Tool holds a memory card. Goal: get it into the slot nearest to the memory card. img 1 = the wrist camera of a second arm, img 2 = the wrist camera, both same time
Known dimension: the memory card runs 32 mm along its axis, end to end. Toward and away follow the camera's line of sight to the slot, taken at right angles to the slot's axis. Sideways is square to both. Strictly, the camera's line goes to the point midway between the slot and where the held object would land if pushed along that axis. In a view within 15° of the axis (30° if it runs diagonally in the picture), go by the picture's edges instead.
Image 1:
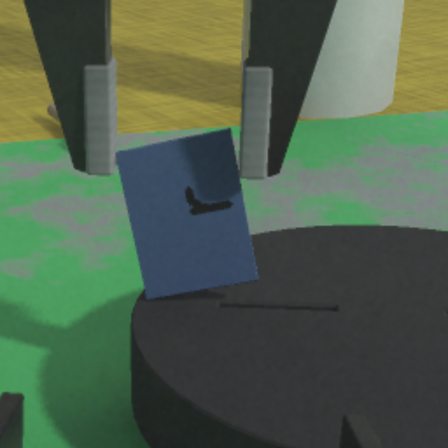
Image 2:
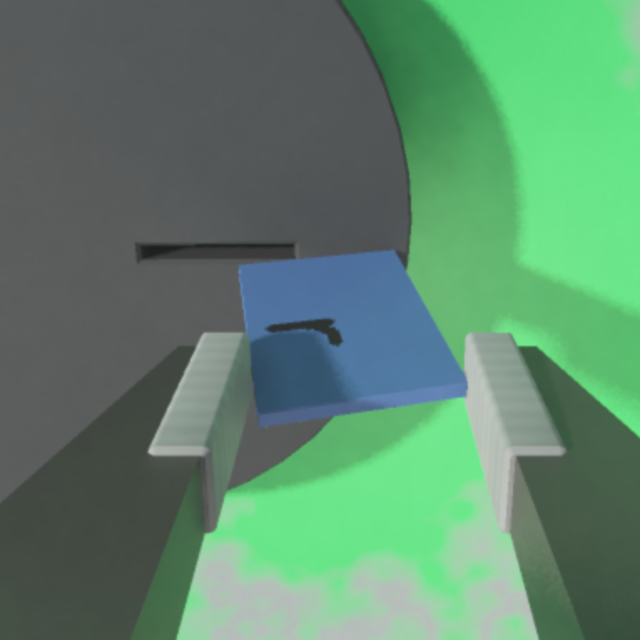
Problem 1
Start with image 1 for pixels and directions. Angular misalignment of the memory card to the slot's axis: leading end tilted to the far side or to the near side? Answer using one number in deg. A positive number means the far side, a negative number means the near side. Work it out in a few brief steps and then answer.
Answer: If it were straight, the memory card would be seen about 66° from end-on
It's seen about 75° from end-on
Its rear end leans 75 - 66 = 9° to the far side, so its leading end points to the near side
Final answer: -9

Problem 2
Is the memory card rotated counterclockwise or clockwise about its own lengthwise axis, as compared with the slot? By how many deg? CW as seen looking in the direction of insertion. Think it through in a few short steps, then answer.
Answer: Across its leading end, its midline runs from [147, 298] to [257, 279]
Matched to the slot, that would run from [147, 298] to [257, 279]
So it's rolled about 0°
Final answer: 0°

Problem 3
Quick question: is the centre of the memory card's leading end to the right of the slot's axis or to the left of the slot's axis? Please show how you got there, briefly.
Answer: Leading end at [202, 289], slot at [277, 305]
Gap along the axis ≈ 2.9 mm
Pushed straight in, it lands at [201, 301]
Its miss has a component of 75.4 px left
Scale that way ≈ 4.7 px/mm
Offset = 75.4 / 4.7 = 16.0 mm
Final answer: Left
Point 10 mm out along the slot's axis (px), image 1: [280, 261]
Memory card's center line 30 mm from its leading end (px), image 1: [174, 149]
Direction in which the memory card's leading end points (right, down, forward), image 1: [0.22, 0.92, 0.31]
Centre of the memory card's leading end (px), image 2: [318, 262]
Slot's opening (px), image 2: [217, 253]
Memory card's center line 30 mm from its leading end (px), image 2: [362, 393]
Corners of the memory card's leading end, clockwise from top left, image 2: [238, 264], [393, 249], [393, 260], [239, 276]
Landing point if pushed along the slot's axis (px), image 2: [319, 255]
